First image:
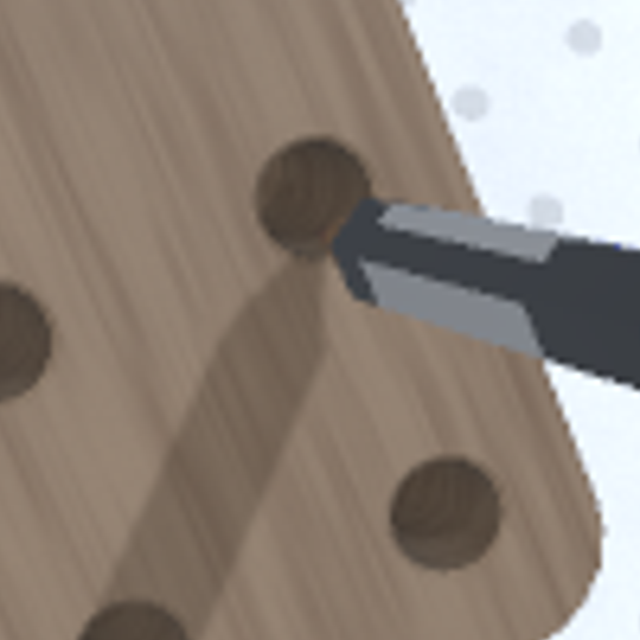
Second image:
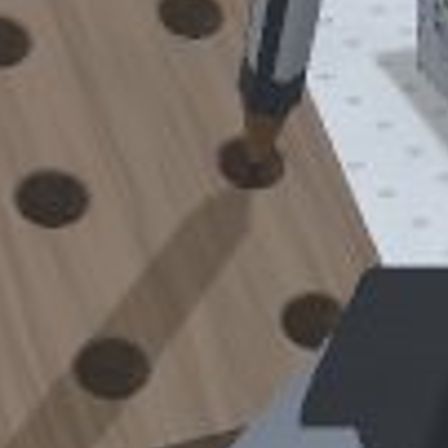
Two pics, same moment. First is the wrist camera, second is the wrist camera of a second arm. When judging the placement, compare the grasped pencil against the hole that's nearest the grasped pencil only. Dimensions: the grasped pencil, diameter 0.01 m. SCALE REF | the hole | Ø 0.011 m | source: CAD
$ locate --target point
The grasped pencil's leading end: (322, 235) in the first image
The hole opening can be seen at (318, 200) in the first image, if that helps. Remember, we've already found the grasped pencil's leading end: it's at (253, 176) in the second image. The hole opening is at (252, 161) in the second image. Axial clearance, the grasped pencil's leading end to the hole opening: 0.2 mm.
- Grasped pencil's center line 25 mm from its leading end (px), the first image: (391, 252)
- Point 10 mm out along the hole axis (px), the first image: (342, 209)
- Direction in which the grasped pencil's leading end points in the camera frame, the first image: [-0.30, -0.17, 0.94]
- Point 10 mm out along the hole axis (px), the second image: (257, 127)
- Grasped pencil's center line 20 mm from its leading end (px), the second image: (266, 105)
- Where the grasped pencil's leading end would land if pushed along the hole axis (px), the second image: (253, 176)
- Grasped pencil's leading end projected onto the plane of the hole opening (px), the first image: (322, 234)

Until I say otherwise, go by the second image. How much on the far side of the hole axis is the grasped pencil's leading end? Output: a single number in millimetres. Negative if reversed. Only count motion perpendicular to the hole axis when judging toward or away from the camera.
-3.2

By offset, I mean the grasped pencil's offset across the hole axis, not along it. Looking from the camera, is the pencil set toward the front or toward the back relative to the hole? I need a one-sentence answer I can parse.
It is set toward the front.

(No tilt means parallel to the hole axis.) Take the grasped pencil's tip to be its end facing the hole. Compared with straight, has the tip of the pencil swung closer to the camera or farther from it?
closer

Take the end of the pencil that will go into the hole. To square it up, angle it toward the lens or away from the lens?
Away from the lens

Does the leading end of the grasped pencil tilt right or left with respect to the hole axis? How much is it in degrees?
1° left

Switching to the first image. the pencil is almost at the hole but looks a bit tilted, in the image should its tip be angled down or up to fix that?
its tip should be angled up.
